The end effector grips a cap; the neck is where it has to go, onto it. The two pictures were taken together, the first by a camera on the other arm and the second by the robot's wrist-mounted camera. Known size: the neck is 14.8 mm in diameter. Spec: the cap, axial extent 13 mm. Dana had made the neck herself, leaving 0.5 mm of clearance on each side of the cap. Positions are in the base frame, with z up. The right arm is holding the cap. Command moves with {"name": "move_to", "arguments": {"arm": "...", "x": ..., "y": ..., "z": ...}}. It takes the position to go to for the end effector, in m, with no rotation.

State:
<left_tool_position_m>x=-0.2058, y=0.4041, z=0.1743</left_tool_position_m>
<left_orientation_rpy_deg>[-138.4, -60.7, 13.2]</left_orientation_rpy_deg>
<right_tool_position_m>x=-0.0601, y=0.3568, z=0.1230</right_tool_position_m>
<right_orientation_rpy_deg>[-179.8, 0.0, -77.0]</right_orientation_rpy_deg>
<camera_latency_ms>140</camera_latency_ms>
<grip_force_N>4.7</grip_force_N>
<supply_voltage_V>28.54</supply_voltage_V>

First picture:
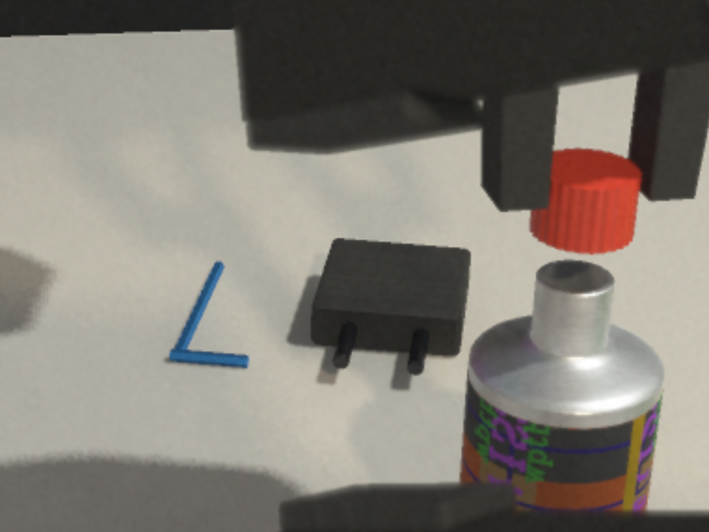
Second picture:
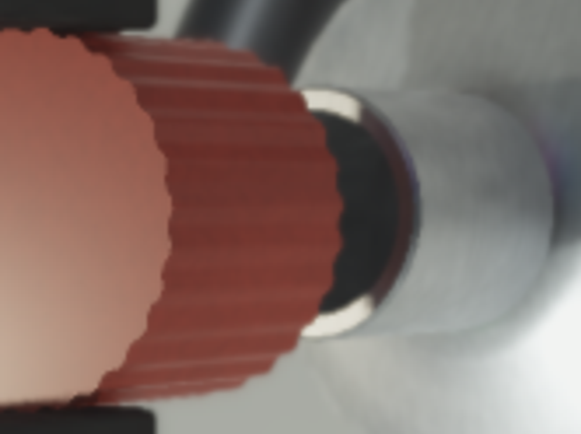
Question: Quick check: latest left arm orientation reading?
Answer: [-138.4, -60.7, 13.2]
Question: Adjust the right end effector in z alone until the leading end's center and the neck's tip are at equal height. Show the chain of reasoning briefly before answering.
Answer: Now at x=-0.0601, y=0.3568, z=0.1230
Move by x=0.0000, y=0.0000, z=-0.0094
x: -0.0601 + 0.0000 = -0.0601
y: 0.3568 + 0.0000 = 0.3568
z: 0.1230 - 0.0094 = 0.1136
Final answer: {"name": "move_to", "arguments": {"arm": "right", "x": -0.0601, "y": 0.3568, "z": 0.1136}}
